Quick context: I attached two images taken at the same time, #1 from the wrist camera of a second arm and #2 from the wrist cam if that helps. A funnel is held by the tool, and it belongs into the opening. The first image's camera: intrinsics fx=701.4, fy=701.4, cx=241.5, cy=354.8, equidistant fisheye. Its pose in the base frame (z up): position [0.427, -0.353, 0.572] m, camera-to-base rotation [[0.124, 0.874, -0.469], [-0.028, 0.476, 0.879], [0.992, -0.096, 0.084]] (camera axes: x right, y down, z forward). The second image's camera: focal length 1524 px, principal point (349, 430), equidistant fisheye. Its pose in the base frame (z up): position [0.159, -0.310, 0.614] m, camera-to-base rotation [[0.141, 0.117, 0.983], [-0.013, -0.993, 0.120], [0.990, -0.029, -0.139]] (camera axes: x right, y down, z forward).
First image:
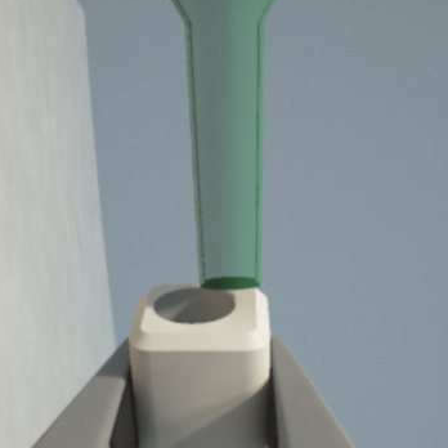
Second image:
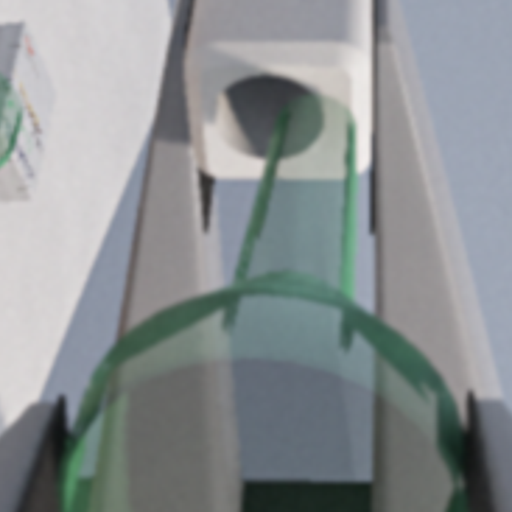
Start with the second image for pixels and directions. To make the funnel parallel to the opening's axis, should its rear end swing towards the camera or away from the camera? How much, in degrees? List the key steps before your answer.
Tip at (316, 132)
50 mm back along its center line: (287, 333)
If it were straight, that would be at (300, 420)
The difference has a component of 74.1 px towards the camera
At about 5.83 px/mm, that's 74.1 / 5.83 = 12.7 mm
Its rear end leans asin(12.7 / 50) = 15° that way, so its tip points away from the camera
Answer: 15° away
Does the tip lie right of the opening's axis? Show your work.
Tip at (316, 132), opening at (268, 118)
Gap along the axis ≈ 3.7 mm
Pushed straight in, it lands at (317, 114)
Its miss has a component of 48.8 px right
Scale that way ≈ 7.28 px/mm
Offset = 48.8 / 7.28 = 6.7 mm
Answer: Yes
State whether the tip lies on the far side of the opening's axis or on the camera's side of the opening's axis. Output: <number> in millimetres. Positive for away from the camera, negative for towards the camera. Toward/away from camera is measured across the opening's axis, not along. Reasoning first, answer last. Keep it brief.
The second image: tip at (316, 132), opening at (268, 118)
The first image: tip at (230, 284), opening at (194, 304)
Let g be the gap along the axis, d the offset away from the second image's camera, and s the offset to the right in the second image
s ≈ 6.7 mm
In the second image it looks 1.2 mm out along the axis: 0.65 g + 0.76 d - 0.02 s = 1.2
In the first image it looks 3.5 mm out along the axis: 0.9 g - 0.43 d - 0.07 s = 3.5
Solving: g = 3.7 mm, d = -1.4 mm
Answer: -1.4
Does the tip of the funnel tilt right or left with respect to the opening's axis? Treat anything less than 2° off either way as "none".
Right
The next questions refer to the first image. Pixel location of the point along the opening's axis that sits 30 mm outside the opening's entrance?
(189, 147)
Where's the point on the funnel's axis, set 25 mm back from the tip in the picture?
(227, 149)
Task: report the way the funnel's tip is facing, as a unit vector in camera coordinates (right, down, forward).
[0.02, 0.96, 0.26]
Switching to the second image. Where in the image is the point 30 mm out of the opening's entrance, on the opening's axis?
(254, 274)
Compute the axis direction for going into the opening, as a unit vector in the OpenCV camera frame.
[0.02, -0.79, 0.62]
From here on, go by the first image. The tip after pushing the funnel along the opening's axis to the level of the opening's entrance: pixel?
(230, 302)
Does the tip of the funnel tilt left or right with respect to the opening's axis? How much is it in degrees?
1° right
